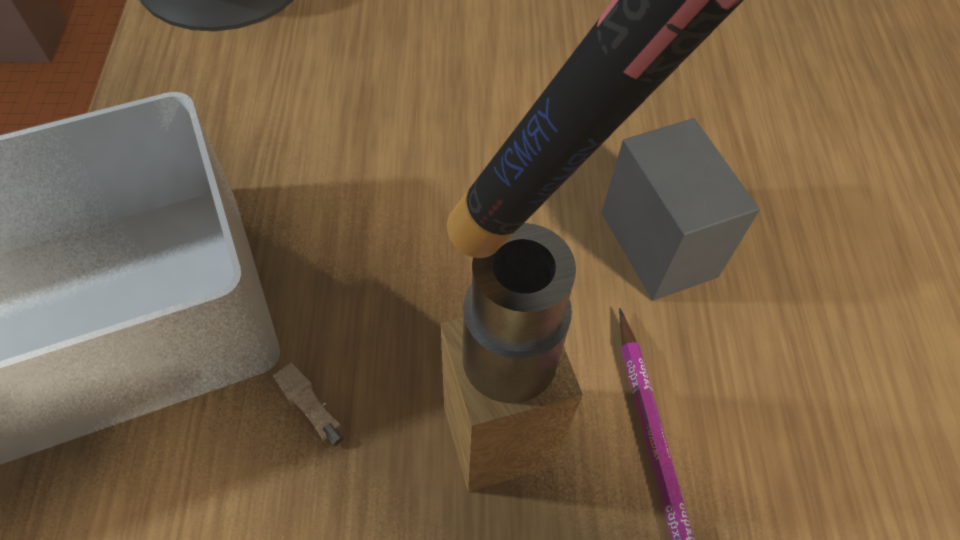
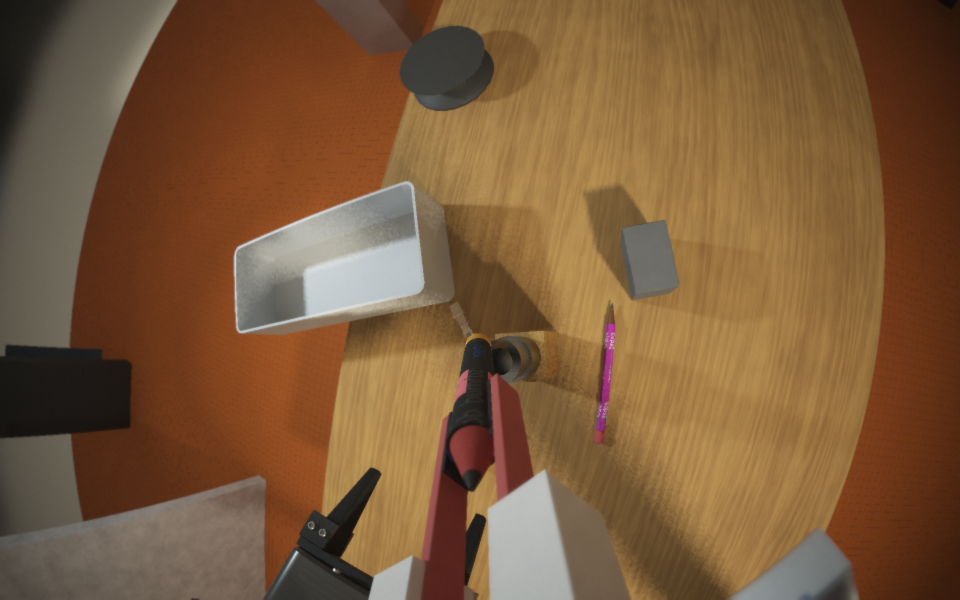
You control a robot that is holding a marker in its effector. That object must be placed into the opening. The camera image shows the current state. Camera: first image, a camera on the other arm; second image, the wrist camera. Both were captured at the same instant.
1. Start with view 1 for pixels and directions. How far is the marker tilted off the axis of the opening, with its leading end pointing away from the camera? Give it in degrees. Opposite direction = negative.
+5
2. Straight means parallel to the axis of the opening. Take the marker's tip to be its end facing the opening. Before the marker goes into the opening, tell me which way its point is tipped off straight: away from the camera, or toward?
Away
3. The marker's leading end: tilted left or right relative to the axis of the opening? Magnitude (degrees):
Left, 20°
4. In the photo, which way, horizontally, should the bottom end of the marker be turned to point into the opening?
Right
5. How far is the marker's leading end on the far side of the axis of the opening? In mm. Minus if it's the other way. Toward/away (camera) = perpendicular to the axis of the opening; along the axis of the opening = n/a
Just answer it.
+5
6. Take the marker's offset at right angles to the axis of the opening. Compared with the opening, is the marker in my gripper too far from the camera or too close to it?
It's too far from the camera.
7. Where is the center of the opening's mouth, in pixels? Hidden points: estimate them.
(524, 265)
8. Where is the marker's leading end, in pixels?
(473, 232)
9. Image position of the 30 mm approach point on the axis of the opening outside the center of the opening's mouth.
(535, 192)
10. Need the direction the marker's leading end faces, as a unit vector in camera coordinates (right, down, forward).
[-0.37, 0.37, 0.85]
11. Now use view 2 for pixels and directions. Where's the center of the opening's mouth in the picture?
(498, 361)
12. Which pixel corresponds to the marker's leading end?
(478, 345)
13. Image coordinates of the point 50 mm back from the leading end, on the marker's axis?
(477, 369)
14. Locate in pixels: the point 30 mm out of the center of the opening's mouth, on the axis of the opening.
(482, 365)
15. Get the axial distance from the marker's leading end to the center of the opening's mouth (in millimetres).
5 mm
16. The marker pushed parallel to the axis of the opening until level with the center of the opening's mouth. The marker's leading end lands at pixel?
(481, 345)
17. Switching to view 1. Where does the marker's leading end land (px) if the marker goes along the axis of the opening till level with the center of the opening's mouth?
(473, 242)
